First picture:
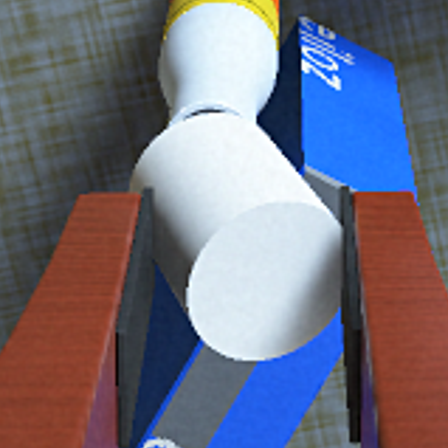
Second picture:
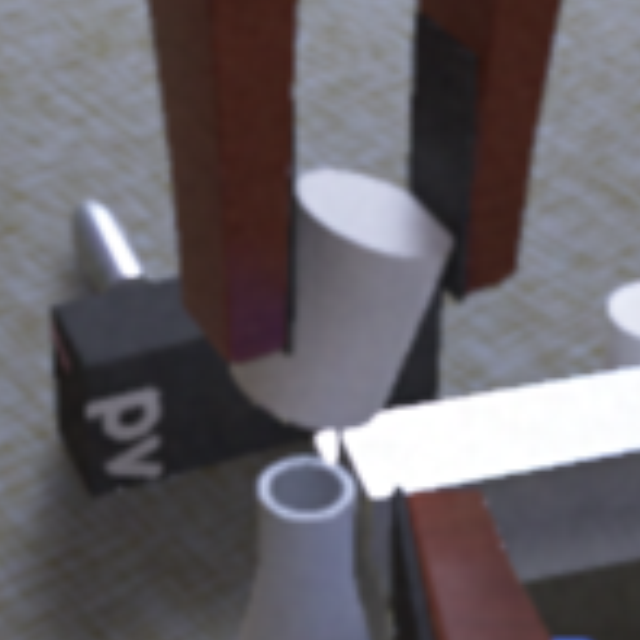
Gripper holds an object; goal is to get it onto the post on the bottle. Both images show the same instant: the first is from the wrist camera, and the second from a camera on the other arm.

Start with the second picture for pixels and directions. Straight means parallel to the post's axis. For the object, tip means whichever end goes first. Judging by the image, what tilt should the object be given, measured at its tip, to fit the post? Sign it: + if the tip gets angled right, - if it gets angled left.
19°

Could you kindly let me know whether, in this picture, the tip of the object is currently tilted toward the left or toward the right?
The tip is tilted toward the left.

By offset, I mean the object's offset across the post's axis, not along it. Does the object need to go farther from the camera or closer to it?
Closer to the camera, by 0.7 mm.

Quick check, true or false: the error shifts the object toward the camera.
False

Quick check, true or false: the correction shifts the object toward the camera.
True

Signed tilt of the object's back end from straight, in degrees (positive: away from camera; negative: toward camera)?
+7°

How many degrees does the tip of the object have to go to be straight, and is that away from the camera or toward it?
7°, away from the camera

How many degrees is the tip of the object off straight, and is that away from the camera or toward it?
7°, toward the camera
